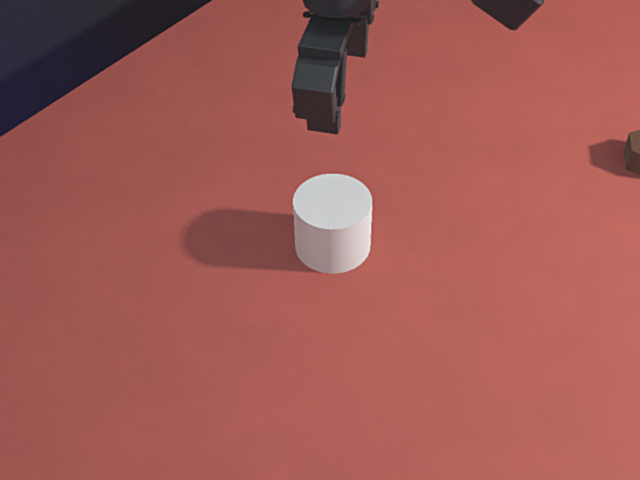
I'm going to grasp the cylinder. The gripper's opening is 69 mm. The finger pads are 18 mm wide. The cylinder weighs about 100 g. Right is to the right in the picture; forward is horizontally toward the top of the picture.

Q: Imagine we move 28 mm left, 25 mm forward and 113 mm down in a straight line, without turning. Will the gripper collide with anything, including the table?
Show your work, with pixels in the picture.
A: Path of the gripper's tip: (338, 89) to (299, 194)
Height above the table: 158 mm to 45 mm
Nothing is in the way.
Answer: No.
